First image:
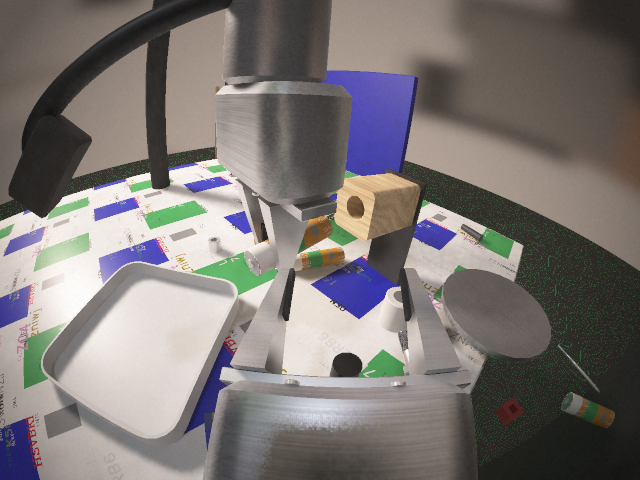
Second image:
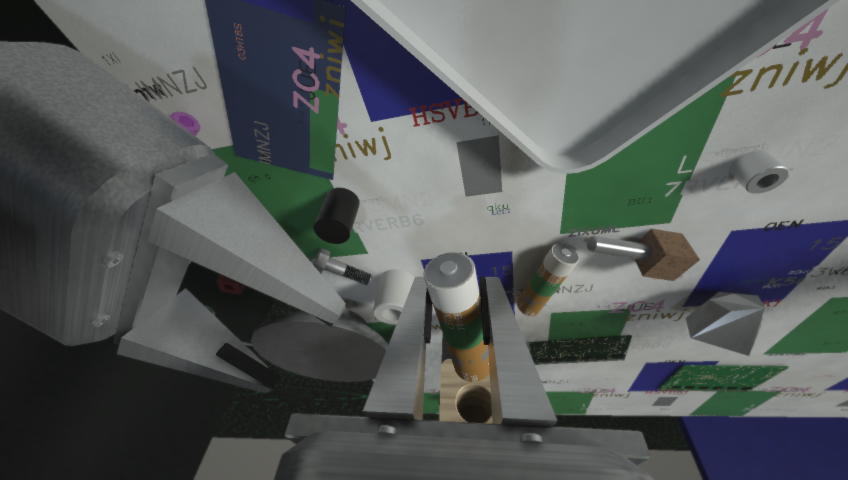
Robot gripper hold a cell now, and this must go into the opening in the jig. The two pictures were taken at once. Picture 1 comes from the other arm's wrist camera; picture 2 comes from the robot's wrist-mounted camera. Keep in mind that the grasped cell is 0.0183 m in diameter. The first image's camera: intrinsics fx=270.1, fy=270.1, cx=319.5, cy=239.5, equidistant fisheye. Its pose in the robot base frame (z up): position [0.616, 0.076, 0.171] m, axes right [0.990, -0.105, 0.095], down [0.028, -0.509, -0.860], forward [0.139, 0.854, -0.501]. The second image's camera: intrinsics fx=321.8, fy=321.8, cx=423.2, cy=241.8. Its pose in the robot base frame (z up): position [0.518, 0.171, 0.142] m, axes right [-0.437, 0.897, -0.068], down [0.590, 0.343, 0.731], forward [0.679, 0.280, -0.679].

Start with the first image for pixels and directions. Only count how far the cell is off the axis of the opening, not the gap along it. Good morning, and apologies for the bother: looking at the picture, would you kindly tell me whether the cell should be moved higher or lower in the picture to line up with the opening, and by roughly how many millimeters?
Higher, by 7.7 mm
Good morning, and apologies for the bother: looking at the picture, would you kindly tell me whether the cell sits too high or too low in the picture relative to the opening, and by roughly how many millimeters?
Too low, by 7.7 mm
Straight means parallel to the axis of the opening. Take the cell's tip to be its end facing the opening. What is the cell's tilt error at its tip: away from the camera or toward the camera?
The tip is off by 4.6° away from the camera.
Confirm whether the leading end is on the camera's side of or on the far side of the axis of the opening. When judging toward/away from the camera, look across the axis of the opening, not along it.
far side
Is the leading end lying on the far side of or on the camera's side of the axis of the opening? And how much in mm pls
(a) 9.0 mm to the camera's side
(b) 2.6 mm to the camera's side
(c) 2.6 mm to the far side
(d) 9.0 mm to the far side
c
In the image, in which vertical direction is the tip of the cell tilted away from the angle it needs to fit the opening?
Up
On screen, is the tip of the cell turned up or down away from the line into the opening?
up
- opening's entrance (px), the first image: [355, 208]
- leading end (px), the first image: [324, 225]
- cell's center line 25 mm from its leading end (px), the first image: [299, 238]
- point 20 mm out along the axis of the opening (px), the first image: [336, 212]
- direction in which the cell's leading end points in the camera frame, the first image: [0.70, -0.39, 0.60]
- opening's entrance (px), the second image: [474, 403]
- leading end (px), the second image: [472, 363]
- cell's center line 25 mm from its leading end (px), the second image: [465, 333]
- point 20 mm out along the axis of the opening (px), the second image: [476, 390]
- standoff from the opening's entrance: 32.8 mm
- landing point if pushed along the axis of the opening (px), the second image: [470, 387]
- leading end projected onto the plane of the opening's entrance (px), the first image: [355, 217]
